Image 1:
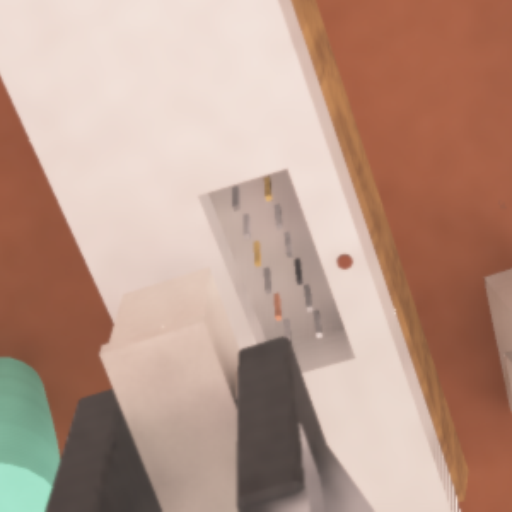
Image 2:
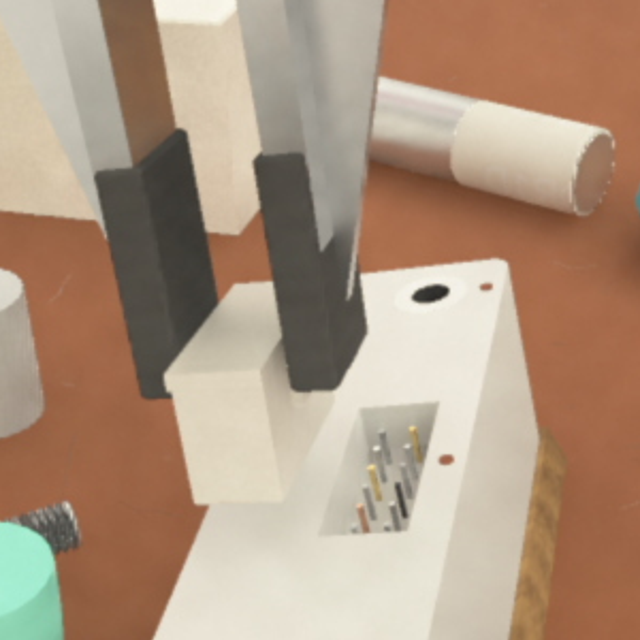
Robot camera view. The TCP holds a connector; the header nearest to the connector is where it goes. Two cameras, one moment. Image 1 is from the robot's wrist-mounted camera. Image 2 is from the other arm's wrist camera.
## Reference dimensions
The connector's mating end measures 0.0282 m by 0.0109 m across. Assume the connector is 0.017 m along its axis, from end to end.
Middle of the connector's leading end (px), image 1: x=205, y=382
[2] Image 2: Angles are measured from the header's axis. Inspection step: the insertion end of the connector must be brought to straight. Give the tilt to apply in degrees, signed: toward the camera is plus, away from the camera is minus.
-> -7°
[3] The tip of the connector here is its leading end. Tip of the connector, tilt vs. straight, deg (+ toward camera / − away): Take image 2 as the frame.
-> 7°
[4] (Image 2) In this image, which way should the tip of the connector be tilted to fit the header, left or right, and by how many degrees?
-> Right, 5 degrees
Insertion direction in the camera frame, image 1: [0.01, -0.38, 0.92]
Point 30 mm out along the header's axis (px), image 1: x=291, y=443
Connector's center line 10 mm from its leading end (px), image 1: x=201, y=425
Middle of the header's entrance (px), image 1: x=279, y=279
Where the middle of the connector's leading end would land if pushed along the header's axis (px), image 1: x=206, y=345
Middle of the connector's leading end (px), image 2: x=269, y=451
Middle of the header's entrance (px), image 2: x=381, y=465
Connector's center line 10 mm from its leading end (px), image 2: x=255, y=378
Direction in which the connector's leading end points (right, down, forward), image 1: [0.02, -0.23, 0.97]
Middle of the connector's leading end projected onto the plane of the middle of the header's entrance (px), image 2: x=283, y=501
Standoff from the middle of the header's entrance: 0.0076 m
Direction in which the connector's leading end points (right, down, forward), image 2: [0.15, 0.89, 0.42]
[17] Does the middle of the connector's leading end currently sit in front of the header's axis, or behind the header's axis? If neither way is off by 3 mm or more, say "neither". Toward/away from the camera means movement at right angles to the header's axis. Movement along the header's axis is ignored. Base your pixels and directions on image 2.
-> neither
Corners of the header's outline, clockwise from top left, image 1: x=197, y=195, x=287, y=168, x=355, y=358, x=271, y=381
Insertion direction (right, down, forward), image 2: [0.23, 0.81, 0.54]
